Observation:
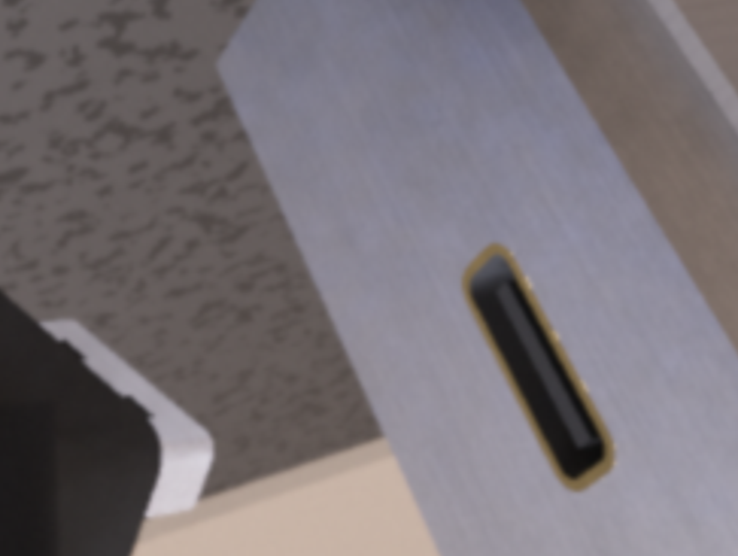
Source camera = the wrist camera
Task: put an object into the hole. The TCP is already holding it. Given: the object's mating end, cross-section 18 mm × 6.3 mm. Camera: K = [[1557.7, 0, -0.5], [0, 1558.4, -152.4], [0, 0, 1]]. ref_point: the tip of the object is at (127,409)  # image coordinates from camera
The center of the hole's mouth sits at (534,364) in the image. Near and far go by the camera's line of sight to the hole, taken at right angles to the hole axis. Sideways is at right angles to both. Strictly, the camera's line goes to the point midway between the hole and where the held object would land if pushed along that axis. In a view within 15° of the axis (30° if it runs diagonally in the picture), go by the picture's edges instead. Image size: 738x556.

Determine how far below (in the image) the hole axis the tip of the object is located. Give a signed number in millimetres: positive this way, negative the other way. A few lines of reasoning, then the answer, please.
Tip at (127,409), hole at (534,364)
Gap along the axis ≈ 38.2 mm
Pushed straight in, it lands at (512,325)
Its miss has a component of 42.8 px up in the image
Scale that way ≈ 12.33 px/mm
Offset = 42.8 / 12.33 = 3.5 mm
Answer: -3.5
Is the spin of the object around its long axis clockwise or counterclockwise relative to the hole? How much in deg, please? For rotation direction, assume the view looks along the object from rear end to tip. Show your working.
Across its tip, its midline runs from (115,445) to (140,373)
Matched to the hole, that would run from (103,428) to (152,391)
So it's rolled about 32° counterclockwise
Answer: Counterclockwise, 32 degrees
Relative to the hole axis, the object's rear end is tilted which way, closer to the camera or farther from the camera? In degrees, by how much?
Closer, 21 degrees
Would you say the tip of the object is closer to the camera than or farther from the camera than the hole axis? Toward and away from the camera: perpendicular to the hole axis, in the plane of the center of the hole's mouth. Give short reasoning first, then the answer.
Tip at (127,409), hole at (534,364)
Gap along the axis ≈ 38.2 mm
Pushed straight in, it lands at (512,325)
Its miss has a component of 8.4 px farther from the camera
Scale that way ≈ 7.27 px/mm
Offset = 8.4 / 7.27 = 1.2 mm
Answer: Farther
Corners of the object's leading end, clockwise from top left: (69,313), (219,440), (193,516), (46,382)
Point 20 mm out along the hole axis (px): (341,409)
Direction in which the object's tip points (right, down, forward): [0.76, 0.15, 0.64]
